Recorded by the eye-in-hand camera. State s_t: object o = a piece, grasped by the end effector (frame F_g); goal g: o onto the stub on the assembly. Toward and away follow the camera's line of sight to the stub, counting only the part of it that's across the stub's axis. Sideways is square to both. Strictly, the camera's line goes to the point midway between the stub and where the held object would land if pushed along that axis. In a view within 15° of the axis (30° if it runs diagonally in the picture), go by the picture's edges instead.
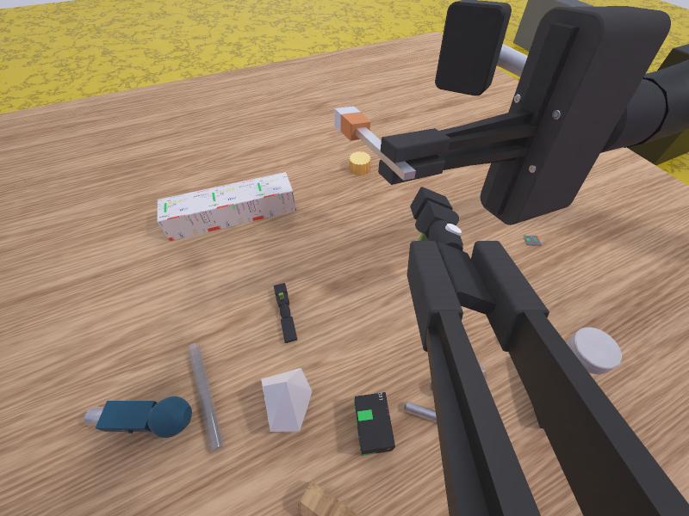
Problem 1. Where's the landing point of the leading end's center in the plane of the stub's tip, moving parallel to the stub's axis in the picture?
(403, 179)
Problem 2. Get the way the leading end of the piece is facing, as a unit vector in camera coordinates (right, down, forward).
[0.00, -0.54, 0.84]
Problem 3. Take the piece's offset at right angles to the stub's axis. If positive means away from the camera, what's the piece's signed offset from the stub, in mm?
-1 mm
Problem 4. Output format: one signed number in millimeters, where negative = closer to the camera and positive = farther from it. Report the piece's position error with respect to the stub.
-1
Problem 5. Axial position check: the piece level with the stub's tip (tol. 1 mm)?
No
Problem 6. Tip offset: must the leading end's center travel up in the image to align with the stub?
Yes
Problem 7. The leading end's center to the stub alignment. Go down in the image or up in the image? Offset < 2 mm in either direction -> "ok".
Up
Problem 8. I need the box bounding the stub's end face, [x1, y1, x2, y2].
[403, 170, 415, 180]
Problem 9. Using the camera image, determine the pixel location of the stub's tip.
(409, 175)
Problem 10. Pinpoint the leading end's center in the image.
(428, 201)
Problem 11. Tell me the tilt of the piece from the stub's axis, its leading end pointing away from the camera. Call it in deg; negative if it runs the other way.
25
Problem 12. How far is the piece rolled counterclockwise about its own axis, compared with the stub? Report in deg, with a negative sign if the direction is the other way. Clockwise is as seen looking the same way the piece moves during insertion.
-23
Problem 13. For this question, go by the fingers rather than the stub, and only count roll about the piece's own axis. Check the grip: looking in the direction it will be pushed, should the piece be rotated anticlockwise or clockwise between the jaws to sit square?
It should be rotated anticlockwise between the jaws.
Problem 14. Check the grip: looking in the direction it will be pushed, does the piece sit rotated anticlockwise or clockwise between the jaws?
It sits rotated clockwise between the jaws.
